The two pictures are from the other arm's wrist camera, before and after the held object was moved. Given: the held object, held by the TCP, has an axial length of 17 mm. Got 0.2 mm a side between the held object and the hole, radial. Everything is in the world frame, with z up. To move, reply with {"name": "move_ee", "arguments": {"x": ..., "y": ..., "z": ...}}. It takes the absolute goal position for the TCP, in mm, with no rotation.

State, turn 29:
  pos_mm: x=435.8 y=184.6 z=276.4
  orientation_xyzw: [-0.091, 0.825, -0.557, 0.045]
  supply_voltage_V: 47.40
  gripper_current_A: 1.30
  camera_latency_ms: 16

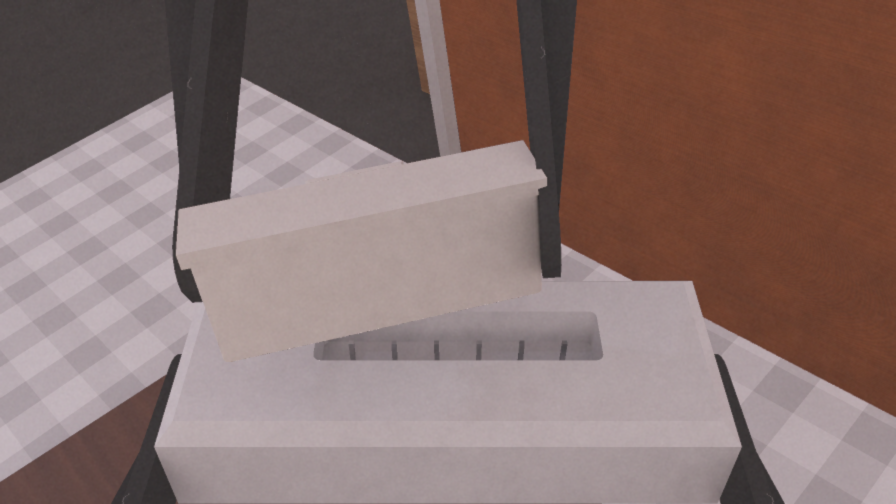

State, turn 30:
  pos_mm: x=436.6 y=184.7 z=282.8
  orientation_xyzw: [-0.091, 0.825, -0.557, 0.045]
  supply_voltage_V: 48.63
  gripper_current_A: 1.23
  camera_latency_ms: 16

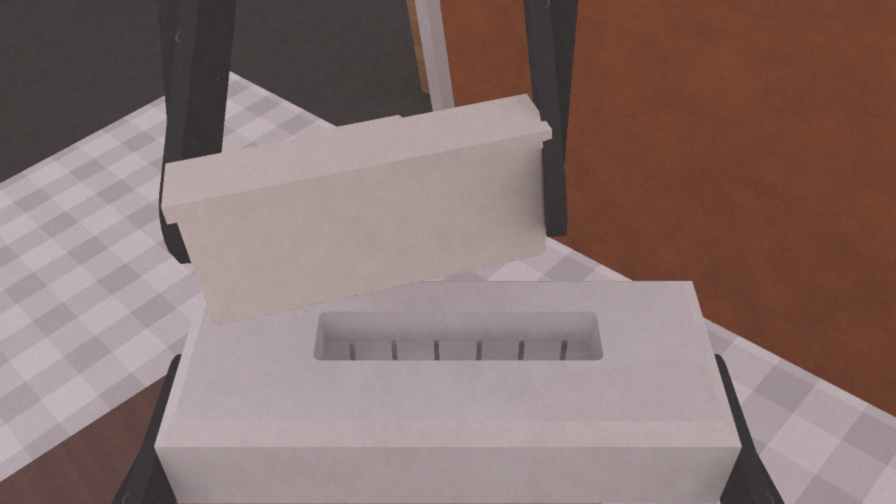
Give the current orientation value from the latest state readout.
[-0.091, 0.825, -0.557, 0.045]
